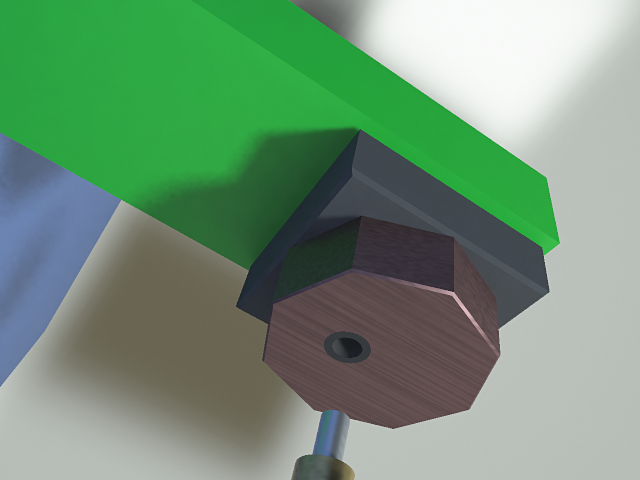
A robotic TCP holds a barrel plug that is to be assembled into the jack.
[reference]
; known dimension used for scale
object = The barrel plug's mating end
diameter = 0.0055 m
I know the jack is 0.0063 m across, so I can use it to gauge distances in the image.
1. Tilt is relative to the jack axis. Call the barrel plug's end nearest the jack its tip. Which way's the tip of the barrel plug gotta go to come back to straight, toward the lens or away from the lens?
Away
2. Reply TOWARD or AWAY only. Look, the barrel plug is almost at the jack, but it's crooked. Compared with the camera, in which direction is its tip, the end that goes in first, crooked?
TOWARD
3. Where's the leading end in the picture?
(336, 414)
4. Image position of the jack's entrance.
(347, 347)
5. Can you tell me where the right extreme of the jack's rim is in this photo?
(362, 350)
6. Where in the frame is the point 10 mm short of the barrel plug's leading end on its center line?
(325, 464)
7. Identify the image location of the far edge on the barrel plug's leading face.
(335, 419)
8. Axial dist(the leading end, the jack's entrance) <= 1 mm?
No
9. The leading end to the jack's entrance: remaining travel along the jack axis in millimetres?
16.1 mm
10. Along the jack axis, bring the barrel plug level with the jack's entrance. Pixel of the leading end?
(347, 347)
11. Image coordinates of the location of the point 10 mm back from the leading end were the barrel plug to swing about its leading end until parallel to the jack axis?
(328, 463)
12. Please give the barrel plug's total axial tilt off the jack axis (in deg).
4 degrees
